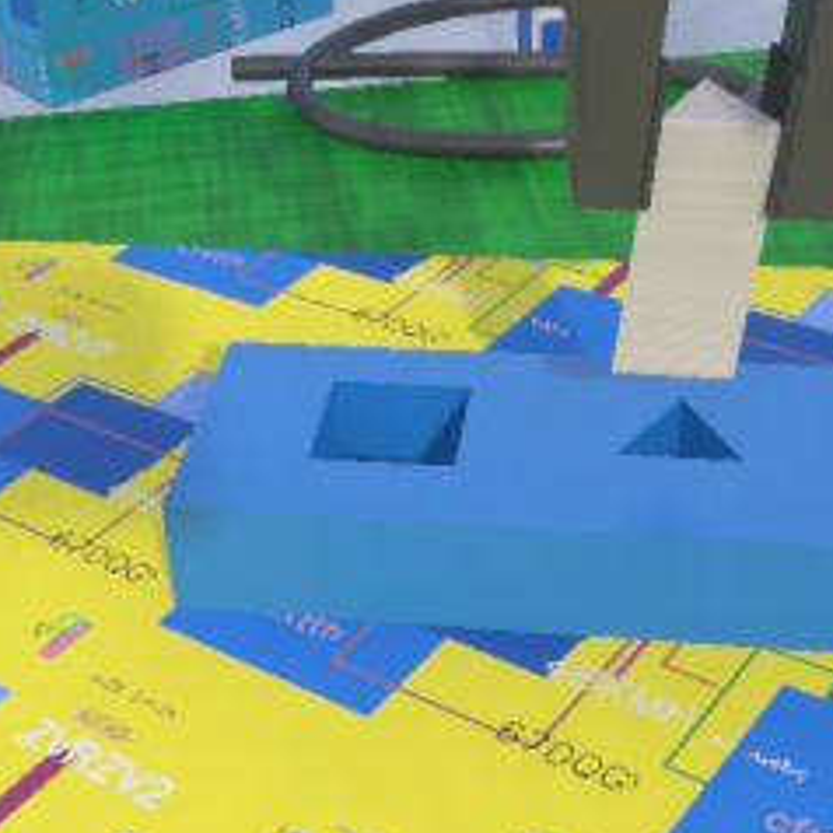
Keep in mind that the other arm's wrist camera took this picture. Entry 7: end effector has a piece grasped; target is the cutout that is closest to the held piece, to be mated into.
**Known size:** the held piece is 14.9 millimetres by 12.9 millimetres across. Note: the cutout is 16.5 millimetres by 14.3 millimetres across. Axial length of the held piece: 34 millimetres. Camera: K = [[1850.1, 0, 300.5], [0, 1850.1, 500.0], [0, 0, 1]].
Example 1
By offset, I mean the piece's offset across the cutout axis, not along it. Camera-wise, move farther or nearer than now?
Farther
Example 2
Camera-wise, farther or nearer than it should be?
Nearer
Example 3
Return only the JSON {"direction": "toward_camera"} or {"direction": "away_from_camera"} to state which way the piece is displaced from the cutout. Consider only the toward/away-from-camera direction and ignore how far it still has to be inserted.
{"direction": "toward_camera"}
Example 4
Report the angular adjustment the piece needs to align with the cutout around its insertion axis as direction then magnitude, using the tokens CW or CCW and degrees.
CW 9
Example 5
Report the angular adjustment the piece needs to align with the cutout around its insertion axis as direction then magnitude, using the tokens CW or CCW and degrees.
CW 9
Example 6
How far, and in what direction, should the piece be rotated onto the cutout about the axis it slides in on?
9 degrees clockwise
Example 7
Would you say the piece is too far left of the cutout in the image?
Yes
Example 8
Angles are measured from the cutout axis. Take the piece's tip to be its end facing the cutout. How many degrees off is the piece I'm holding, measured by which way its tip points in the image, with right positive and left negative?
-6°
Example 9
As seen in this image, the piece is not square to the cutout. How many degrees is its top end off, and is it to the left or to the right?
6 degrees, to the right
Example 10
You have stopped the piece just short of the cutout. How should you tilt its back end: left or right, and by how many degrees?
Left, 6°
